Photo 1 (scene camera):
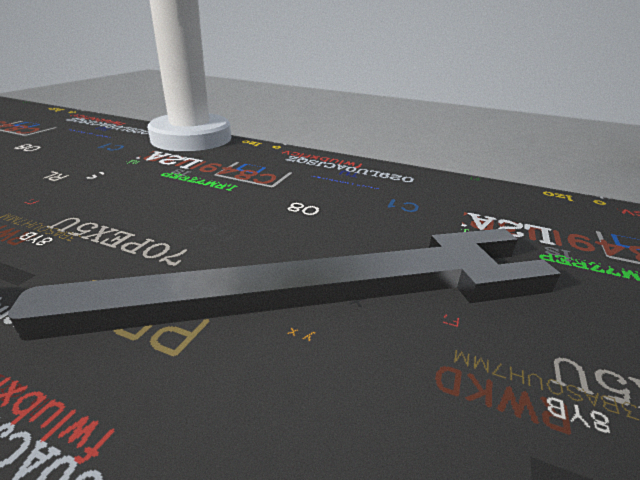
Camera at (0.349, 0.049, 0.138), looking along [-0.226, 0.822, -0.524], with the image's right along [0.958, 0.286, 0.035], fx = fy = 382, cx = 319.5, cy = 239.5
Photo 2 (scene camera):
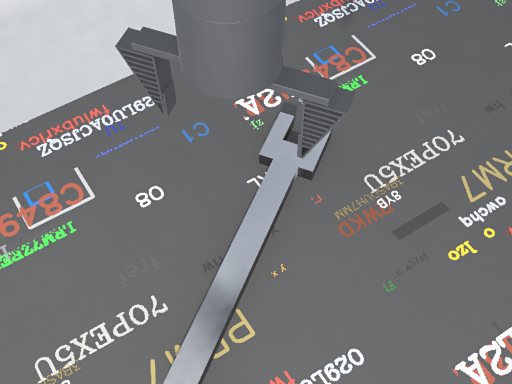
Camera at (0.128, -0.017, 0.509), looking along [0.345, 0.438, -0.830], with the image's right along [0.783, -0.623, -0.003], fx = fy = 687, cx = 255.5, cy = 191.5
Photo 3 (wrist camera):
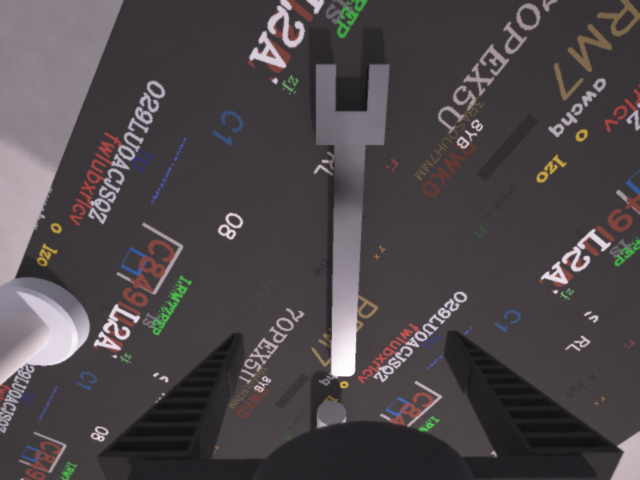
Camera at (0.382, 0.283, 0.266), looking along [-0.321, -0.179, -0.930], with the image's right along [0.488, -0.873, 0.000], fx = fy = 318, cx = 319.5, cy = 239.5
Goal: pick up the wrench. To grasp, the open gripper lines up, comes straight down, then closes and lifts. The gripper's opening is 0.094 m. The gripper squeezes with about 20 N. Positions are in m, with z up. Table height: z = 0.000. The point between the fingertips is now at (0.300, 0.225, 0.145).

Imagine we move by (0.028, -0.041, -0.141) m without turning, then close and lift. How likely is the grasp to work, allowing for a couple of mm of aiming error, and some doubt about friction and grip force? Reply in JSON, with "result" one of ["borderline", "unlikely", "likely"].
{"result": "unlikely"}

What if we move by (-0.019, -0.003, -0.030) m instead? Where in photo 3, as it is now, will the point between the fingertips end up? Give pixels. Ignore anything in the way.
(328, 334)

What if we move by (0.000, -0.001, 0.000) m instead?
(346, 344)
